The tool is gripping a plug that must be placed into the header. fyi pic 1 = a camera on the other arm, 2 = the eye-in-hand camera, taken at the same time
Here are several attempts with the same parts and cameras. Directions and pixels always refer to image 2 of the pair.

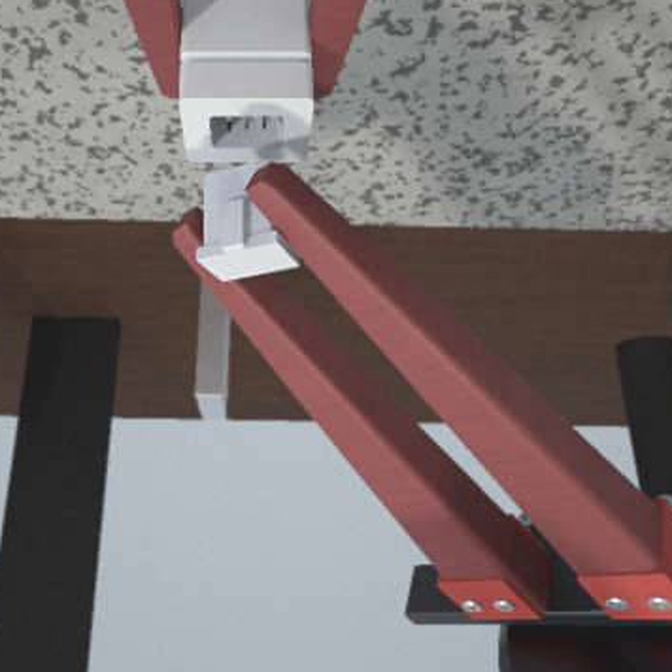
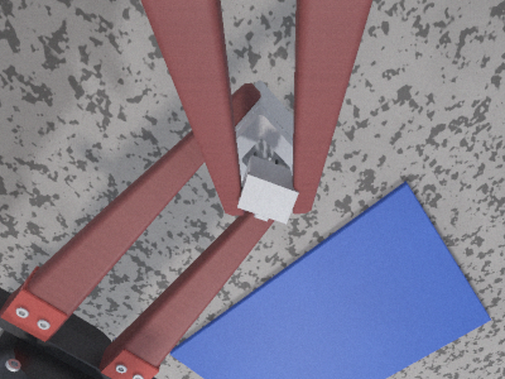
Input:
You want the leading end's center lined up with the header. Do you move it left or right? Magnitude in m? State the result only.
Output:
0.000 m
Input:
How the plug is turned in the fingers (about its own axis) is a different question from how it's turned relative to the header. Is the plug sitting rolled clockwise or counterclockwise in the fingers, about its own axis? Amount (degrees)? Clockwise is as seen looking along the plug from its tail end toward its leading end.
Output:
22 degrees clockwise
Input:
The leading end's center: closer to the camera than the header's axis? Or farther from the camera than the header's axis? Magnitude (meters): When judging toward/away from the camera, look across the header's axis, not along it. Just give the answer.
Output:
0.000 m
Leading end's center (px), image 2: [266, 176]
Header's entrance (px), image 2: [266, 164]

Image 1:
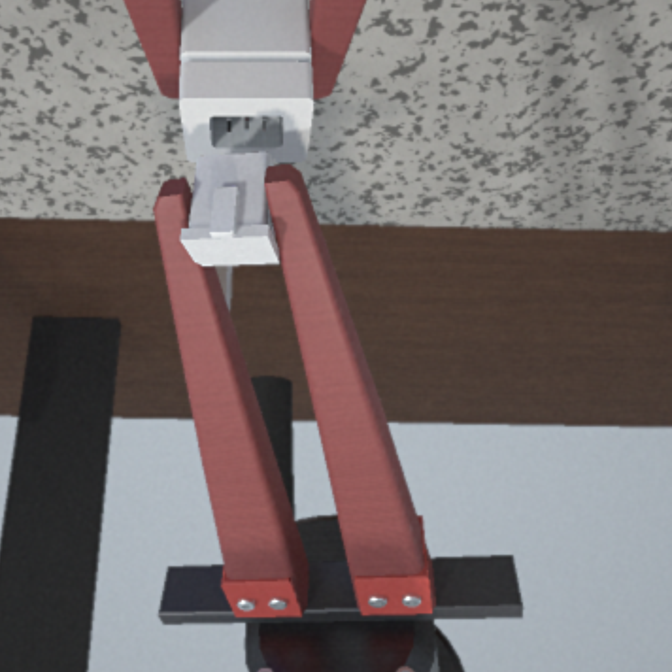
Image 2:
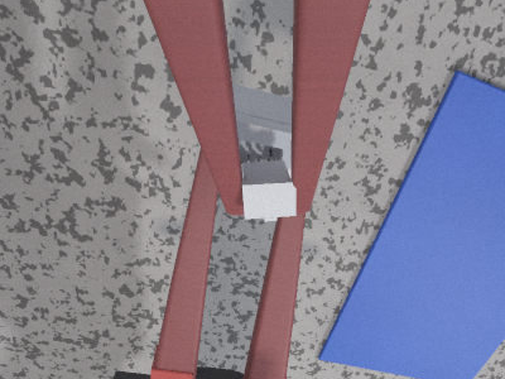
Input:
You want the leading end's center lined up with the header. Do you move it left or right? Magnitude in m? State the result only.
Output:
0.001 m left
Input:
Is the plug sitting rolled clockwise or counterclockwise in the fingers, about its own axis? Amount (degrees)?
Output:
0 degrees
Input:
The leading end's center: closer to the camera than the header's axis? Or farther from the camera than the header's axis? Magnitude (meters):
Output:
0.002 m farther
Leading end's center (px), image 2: [264, 176]
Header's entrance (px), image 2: [259, 160]

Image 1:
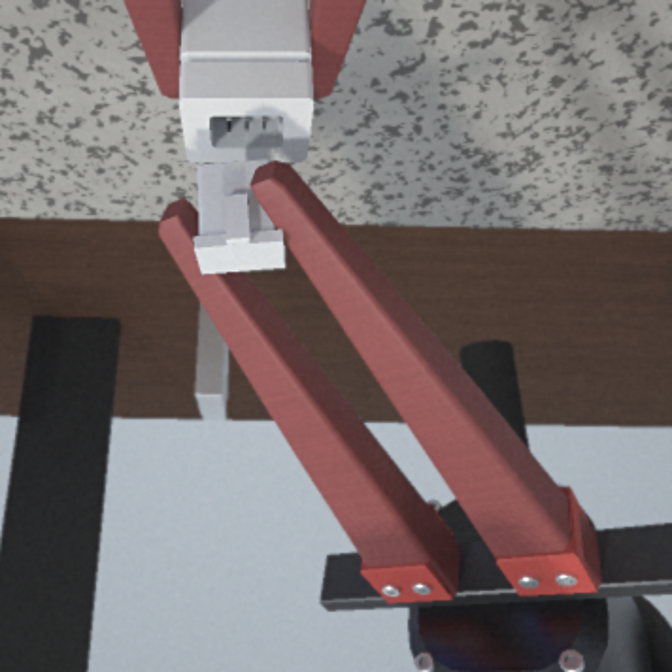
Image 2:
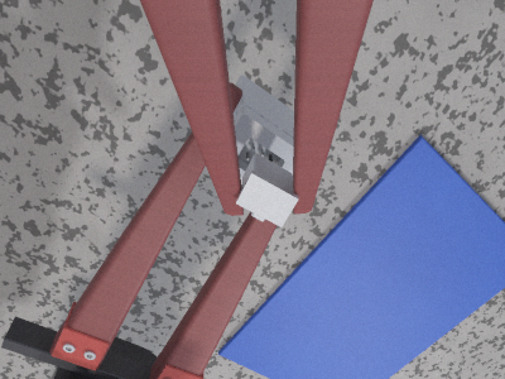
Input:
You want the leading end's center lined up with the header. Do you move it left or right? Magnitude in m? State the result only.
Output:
0.002 m left
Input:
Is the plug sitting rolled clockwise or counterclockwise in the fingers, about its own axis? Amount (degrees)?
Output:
31 degrees clockwise
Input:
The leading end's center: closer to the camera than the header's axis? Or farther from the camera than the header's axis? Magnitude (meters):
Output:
0.001 m farther
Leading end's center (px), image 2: [267, 176]
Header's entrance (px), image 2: [259, 162]

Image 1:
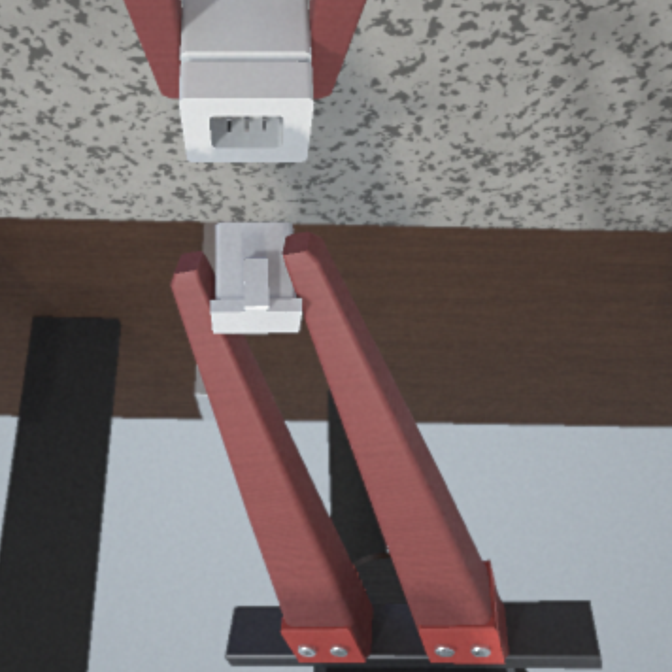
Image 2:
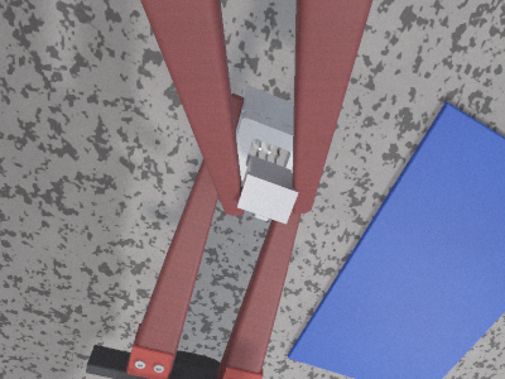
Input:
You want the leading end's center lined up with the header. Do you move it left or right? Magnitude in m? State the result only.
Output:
0.000 m
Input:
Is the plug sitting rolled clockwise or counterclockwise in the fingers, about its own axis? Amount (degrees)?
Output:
21 degrees clockwise
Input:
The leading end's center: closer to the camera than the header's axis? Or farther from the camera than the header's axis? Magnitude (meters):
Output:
0.002 m closer
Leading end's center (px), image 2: [267, 176]
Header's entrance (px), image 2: [267, 158]
